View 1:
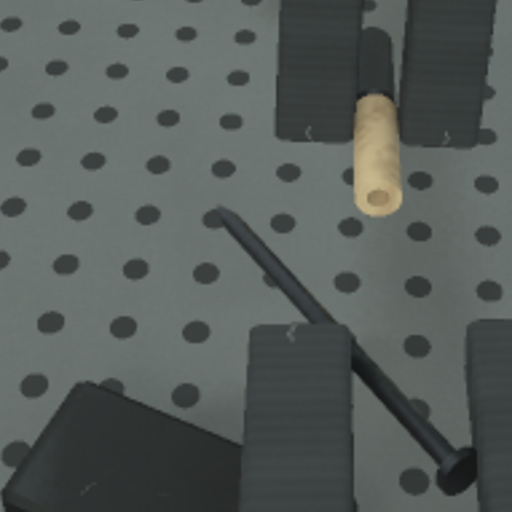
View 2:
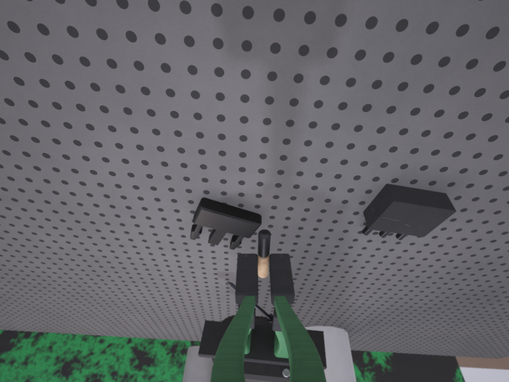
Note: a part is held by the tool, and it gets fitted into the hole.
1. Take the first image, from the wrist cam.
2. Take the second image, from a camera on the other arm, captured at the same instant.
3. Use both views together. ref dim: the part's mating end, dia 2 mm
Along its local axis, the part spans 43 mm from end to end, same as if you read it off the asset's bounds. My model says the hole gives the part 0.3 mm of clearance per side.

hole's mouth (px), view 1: (378, 198)
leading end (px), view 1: (216, 205)
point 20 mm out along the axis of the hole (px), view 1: (384, 332)
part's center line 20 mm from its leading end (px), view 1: (317, 315)
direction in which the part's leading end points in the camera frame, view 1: [-0.54, -0.45, 0.71]
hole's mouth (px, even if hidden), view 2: (262, 273)
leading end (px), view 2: (227, 281)
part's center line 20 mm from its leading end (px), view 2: (249, 300)
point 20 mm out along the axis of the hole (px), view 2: (261, 293)
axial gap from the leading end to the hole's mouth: 4.6 mm
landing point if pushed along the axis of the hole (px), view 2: (226, 276)
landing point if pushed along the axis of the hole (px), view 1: (219, 177)

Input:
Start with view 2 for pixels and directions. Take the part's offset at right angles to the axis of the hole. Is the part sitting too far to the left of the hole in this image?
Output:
Yes

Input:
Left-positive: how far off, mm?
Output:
17.8 mm

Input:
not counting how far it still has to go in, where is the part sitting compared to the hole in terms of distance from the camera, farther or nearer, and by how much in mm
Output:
nearer, 1.0 mm

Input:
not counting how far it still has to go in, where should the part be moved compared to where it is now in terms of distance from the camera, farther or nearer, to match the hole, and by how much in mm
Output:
farther, 1.0 mm

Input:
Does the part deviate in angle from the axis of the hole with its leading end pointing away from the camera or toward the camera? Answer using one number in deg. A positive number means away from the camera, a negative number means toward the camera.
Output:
6.6

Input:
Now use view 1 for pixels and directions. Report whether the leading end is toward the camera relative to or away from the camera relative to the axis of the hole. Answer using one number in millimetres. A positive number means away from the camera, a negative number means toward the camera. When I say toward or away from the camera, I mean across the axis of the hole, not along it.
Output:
-2.4

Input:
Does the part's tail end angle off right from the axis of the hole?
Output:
yes

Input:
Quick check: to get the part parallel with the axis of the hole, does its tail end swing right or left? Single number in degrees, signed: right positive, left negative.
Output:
-33.1
